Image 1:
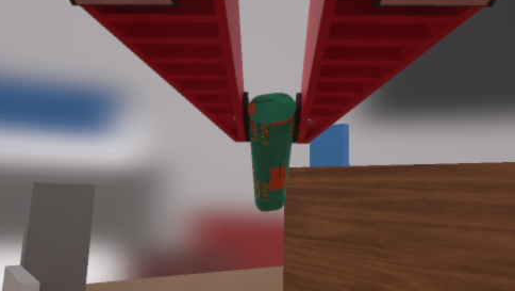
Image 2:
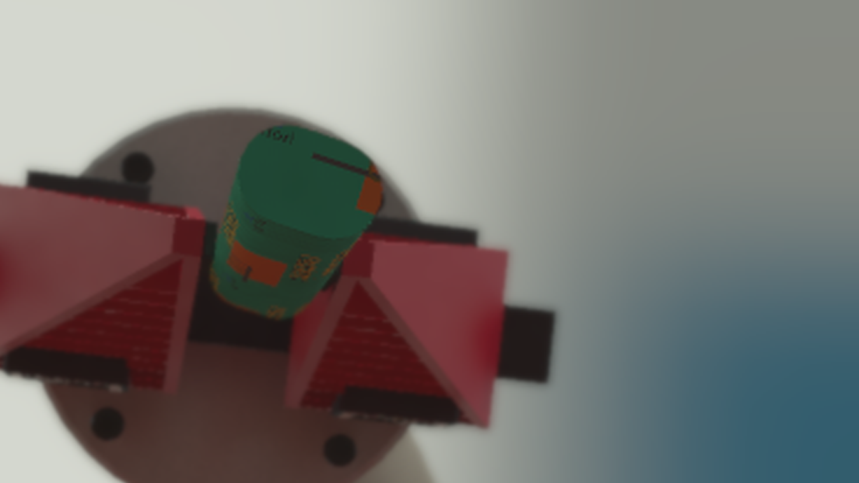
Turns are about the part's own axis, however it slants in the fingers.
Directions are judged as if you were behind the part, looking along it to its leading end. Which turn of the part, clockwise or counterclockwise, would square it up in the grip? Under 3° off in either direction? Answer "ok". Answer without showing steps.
Clockwise

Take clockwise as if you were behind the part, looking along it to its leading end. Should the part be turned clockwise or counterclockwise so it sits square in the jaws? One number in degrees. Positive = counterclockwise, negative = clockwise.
-11
